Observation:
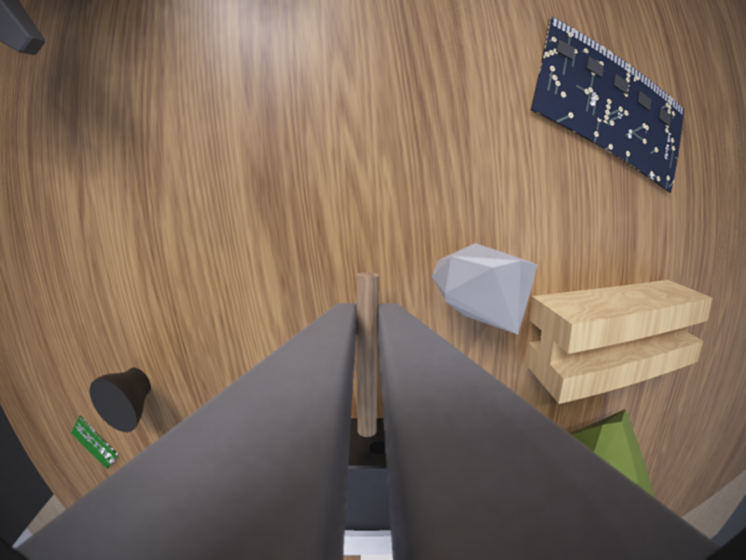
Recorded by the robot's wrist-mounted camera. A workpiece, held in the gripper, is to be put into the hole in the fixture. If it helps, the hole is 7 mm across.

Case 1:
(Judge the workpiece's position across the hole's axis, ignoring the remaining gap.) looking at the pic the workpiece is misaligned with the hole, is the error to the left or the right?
to the left
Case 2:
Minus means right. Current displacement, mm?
4.2 mm
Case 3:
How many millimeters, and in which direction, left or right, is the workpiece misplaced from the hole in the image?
4.2 mm, left
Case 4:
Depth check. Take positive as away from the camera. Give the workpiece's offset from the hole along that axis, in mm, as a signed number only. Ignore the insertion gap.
+1.8
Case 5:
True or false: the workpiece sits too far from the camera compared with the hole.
True
